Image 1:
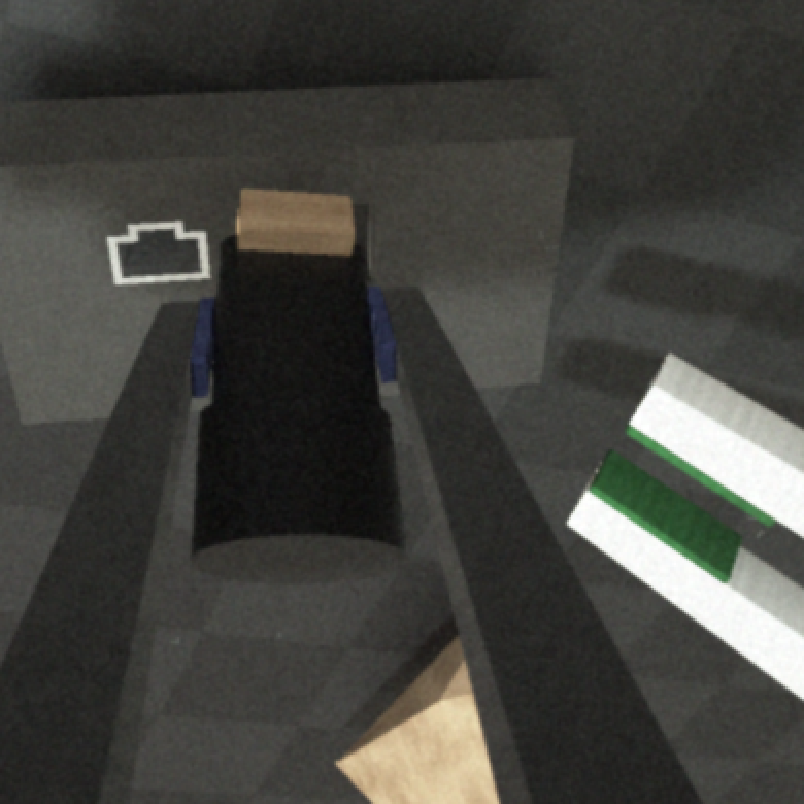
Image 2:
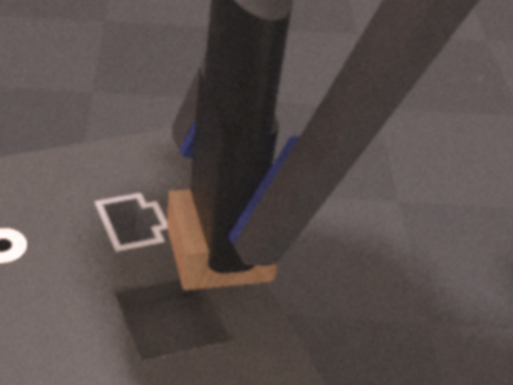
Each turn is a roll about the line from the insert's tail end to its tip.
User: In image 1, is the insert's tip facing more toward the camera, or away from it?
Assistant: Away
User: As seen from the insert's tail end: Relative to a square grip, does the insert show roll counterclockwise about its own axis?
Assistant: No
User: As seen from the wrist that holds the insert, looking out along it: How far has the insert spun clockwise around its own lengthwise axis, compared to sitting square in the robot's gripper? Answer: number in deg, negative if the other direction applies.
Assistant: 9
